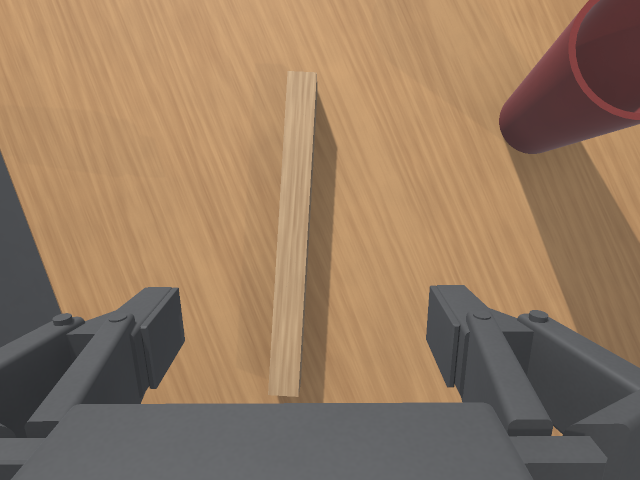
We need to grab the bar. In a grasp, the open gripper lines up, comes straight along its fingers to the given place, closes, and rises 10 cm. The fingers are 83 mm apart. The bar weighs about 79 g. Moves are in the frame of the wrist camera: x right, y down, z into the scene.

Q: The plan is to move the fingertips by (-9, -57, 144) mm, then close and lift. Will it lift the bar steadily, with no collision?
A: Yes.

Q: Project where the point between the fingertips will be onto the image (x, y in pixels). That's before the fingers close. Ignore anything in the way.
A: (298, 193)
